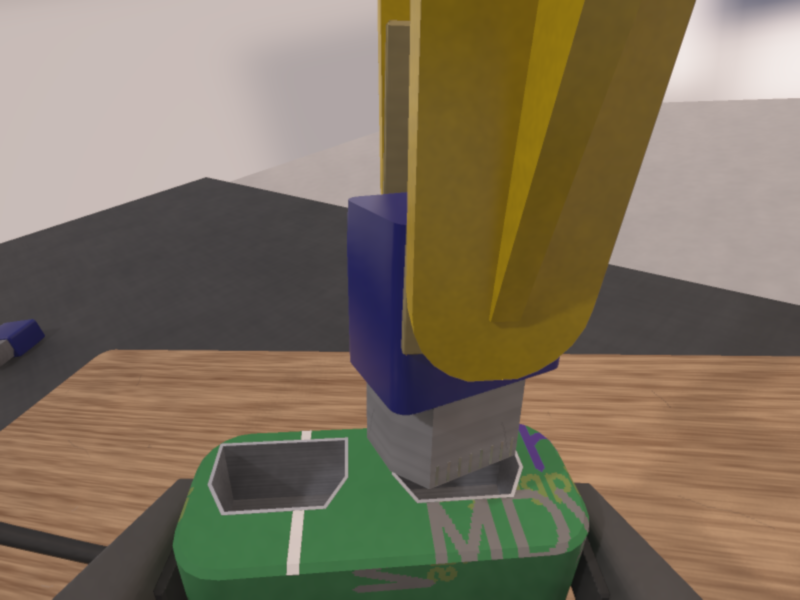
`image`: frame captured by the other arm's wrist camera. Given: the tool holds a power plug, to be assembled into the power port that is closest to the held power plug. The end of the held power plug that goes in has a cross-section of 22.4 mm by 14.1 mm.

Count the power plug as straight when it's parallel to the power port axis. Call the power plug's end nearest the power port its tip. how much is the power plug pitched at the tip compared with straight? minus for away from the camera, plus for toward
+5°
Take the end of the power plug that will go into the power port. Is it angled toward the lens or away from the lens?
Toward the lens
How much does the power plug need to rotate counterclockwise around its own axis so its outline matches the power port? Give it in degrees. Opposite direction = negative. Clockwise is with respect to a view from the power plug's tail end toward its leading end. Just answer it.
-22
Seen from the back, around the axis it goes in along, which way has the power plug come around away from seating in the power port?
Counterclockwise
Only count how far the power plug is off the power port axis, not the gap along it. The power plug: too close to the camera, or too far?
Too close
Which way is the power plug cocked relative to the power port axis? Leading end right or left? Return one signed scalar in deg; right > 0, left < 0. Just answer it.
+2
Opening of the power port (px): [456, 463]
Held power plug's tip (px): [448, 443]
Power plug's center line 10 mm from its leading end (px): [451, 391]
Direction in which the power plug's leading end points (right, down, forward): [-0.02, 0.92, 0.38]
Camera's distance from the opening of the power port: 9.3 cm
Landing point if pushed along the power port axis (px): [443, 488]
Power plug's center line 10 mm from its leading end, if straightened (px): [453, 395]
